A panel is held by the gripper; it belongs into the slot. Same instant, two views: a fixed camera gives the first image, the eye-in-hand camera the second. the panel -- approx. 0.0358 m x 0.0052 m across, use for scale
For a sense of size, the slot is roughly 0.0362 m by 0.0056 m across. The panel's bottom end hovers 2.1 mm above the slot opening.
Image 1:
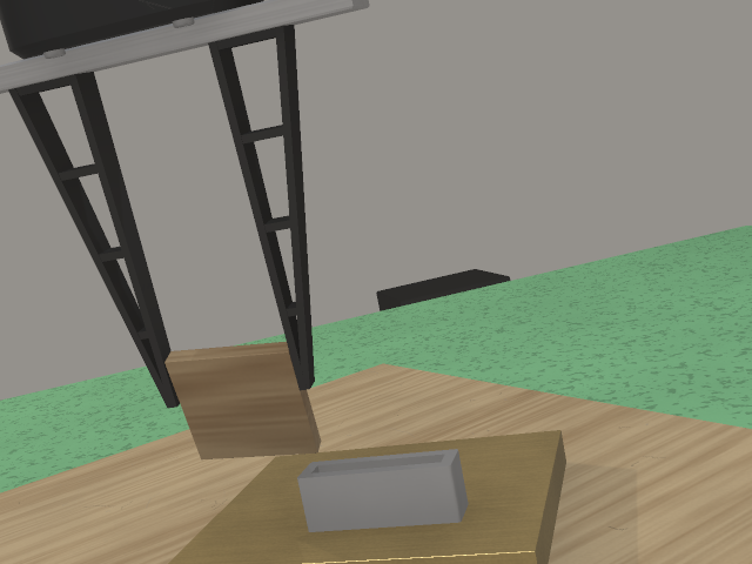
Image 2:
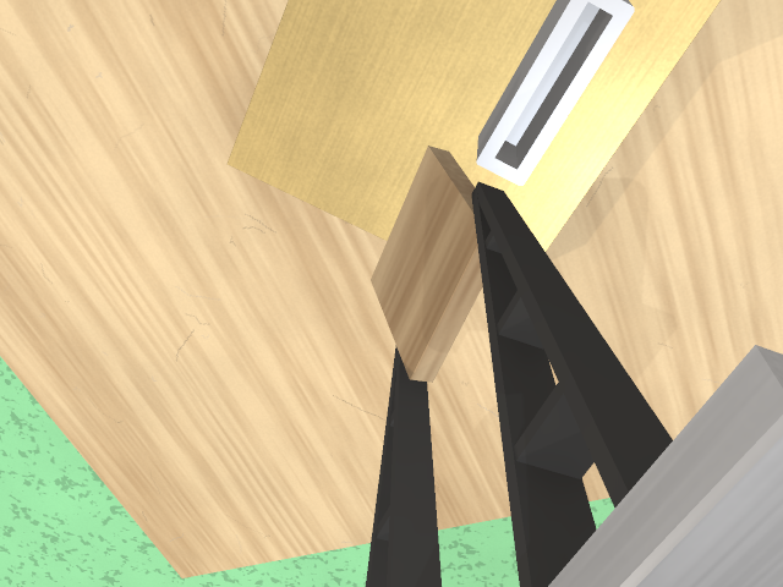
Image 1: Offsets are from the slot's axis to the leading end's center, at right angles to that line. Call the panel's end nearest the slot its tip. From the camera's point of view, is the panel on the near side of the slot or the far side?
The far side.

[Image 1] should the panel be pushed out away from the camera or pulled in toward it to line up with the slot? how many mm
pulled in toward the camera, 27.8 mm

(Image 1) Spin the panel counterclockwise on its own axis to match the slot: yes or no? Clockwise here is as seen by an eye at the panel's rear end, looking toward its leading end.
no

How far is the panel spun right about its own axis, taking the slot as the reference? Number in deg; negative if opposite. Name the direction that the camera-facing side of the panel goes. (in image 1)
4

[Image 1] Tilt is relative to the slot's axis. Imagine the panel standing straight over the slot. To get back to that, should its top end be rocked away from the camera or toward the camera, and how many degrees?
Away from the camera, 21 degrees.

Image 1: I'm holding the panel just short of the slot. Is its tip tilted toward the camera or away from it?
Away from the camera.
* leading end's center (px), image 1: (261, 450)
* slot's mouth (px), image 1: (377, 463)
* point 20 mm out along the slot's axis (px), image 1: (362, 392)
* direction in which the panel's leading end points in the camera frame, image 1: [0.19, 0.85, 0.49]
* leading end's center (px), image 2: (407, 218)
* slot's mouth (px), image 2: (550, 91)
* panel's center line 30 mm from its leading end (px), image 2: (447, 294)
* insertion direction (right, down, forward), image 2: [0.11, -0.53, 0.84]
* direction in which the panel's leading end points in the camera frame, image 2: [-0.26, -0.58, 0.78]
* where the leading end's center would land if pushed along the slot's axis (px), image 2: (408, 213)
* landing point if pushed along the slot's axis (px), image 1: (262, 457)

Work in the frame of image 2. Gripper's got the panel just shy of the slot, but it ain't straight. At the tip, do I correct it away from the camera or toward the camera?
Away
